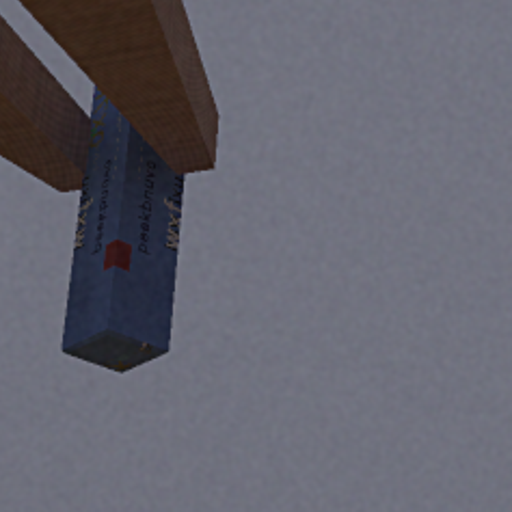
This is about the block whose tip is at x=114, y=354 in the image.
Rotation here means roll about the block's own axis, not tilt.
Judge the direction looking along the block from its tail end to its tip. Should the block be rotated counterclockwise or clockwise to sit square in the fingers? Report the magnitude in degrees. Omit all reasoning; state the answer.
Counterclockwise, 27°
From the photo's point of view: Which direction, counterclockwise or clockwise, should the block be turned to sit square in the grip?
Clockwise
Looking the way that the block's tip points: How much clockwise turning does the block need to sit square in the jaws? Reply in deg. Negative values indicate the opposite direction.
-27
